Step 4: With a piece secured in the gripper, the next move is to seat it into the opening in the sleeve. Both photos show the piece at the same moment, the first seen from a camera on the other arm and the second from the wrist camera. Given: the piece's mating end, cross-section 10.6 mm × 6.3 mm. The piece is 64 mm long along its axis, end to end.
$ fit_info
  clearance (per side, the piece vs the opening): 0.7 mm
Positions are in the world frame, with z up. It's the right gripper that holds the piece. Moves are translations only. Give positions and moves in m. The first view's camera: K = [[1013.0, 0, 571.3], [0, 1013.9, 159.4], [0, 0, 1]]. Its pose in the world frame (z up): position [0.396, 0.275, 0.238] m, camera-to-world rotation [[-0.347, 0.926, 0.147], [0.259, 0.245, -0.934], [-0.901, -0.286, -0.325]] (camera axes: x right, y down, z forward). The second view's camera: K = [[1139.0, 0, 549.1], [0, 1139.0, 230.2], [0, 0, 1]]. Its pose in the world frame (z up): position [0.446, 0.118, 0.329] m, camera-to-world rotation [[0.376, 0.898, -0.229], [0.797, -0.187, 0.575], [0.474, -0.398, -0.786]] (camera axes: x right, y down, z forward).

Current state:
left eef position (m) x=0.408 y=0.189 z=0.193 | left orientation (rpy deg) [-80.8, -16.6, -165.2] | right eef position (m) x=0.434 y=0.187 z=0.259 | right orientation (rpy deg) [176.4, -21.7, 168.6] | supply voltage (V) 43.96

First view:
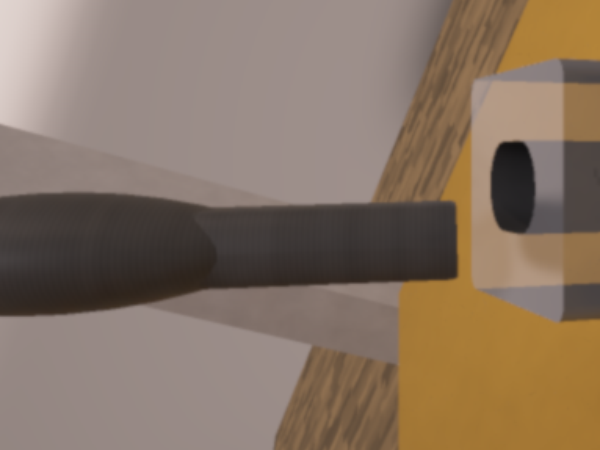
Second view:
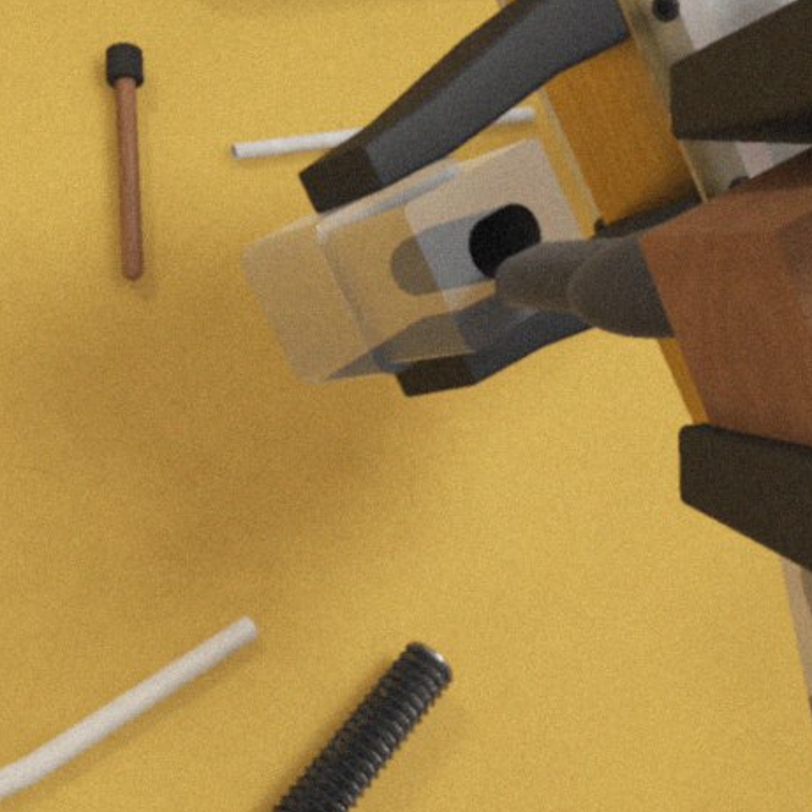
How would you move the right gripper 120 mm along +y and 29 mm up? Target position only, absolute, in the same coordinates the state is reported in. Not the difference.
x=0.434 y=0.307 z=0.288
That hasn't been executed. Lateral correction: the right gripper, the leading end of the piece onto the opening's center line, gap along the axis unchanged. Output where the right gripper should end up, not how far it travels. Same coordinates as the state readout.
x=0.429 y=0.188 z=0.260
